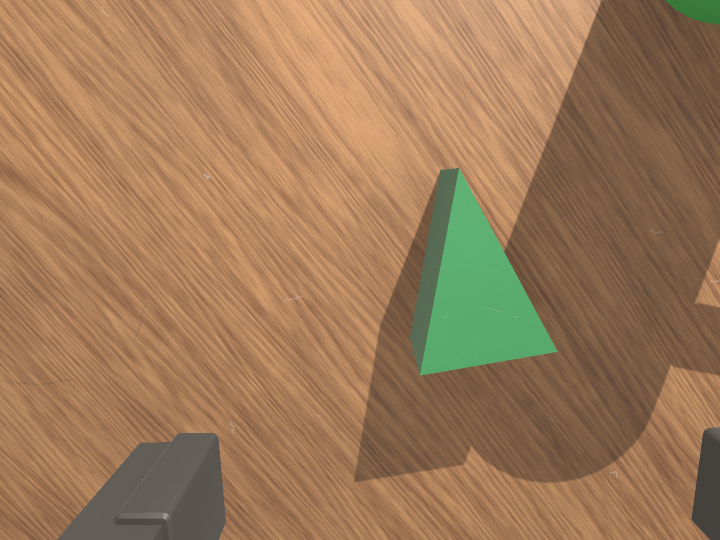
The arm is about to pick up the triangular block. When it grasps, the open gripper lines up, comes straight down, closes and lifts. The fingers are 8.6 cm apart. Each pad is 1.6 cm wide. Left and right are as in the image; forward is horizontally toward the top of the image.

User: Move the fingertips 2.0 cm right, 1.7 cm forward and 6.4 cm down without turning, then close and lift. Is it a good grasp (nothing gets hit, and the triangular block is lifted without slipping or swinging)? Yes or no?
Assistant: No

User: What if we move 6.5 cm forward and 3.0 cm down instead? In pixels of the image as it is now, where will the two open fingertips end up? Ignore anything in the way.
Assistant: (247, 131) and (642, 121)

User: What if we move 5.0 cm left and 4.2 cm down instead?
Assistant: (89, 380) and (403, 376)
